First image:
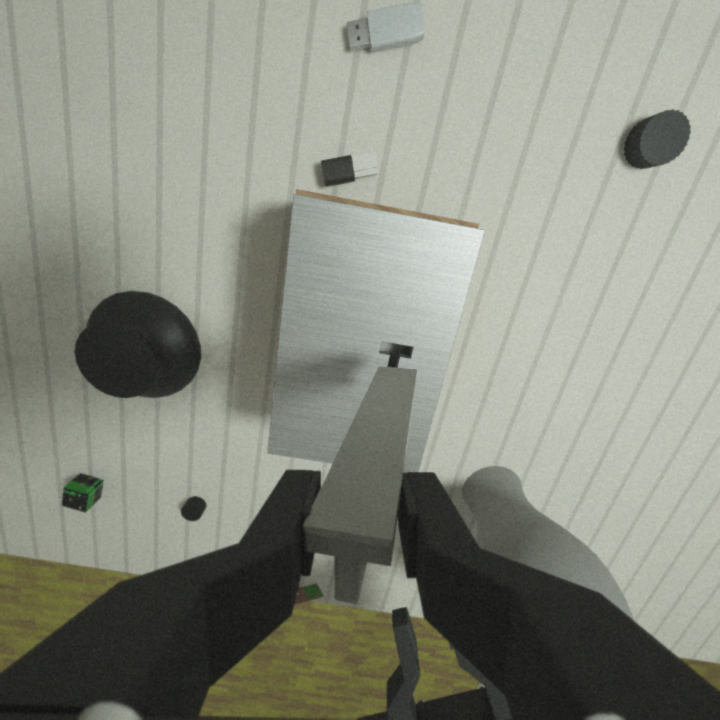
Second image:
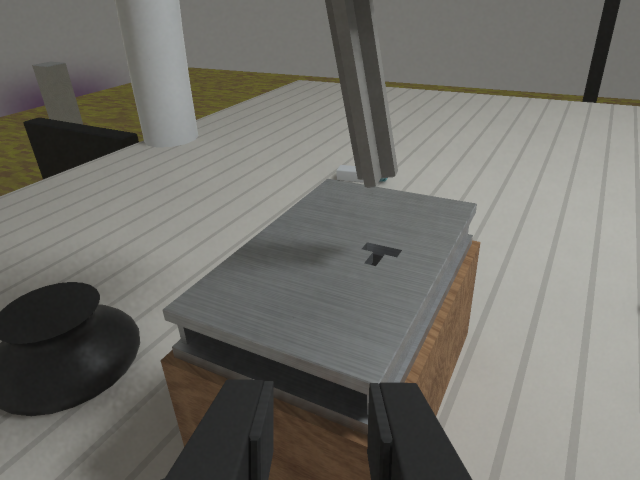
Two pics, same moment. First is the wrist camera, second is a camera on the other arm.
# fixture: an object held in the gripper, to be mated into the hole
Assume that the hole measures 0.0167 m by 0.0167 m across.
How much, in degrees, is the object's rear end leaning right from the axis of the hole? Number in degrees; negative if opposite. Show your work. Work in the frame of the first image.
Tip at [396, 384]
50 mm back along its center line: [379, 447]
If it were straight, that would be at [411, 454]
The difference has a component of 29.5 px left
At about 3.49 px/mm, that's 29.5 / 3.49 = 8.5 mm
Its rear end leans asin(8.5 / 50) = 10° that way, so its tip points right
=> -10

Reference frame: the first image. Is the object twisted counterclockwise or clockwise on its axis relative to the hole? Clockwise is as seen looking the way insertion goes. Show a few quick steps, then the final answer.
Across its tip, its midline runs from [380, 383] to [413, 386]
Matched to the hole, that would run from [380, 381] to [413, 388]
So it's rolled about 9° counterclockwise
=> counterclockwise

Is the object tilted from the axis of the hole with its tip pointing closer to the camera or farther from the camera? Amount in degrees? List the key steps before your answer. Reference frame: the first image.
Tip at [396, 384]
50 mm back along its center line: [379, 447]
If it were straight, that would be at [411, 454]
The difference has a component of 12.2 px closer to the camera
At about 3.0 px/mm, that's 12.2 / 3.0 = 4.1 mm
Its rear end leans asin(4.1 / 50) = 5° that way, so its tip points farther from the camera
=> farther, 5°

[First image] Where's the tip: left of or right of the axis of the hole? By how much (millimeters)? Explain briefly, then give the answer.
Tip at [396, 384], hole at [394, 359]
Gap along the axis ≈ 34.2 mm
Pushed straight in, it lands at [391, 358]
Its miss has a component of 2.7 px left
Scale that way ≈ 1.97 px/mm
Offset = 2.7 / 1.97 = 1.4 mm
=> left, 1.4 mm
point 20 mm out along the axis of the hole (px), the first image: [397, 373]
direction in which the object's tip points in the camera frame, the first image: [0.20, -0.29, 0.94]
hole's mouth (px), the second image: [377, 255]
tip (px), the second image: [375, 181]
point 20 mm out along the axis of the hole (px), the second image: [378, 214]
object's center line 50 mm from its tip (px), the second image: [353, 50]
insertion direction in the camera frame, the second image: [0.04, 0.87, 0.49]
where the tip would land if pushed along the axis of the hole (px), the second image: [374, 253]
